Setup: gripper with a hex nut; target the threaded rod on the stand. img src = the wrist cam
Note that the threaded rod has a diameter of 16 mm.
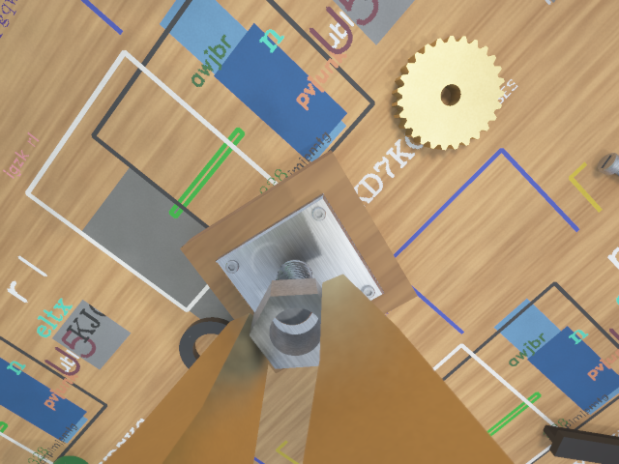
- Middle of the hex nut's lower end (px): [295, 312]
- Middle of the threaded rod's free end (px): [291, 306]
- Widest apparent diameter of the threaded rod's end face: 40 px
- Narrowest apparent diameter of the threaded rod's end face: 36 px
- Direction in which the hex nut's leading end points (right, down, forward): [-0.07, -0.26, 0.96]
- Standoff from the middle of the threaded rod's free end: 3.3 mm
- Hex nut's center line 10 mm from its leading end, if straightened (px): [294, 327]
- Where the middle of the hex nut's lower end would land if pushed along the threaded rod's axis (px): [295, 308]
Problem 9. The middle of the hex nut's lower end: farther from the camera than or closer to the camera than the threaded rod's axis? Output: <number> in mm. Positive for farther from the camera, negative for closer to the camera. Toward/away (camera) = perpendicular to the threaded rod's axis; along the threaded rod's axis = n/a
+0.5
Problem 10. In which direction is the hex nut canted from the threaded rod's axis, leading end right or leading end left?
Left
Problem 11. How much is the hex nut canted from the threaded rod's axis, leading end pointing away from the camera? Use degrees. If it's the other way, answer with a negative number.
+1.7
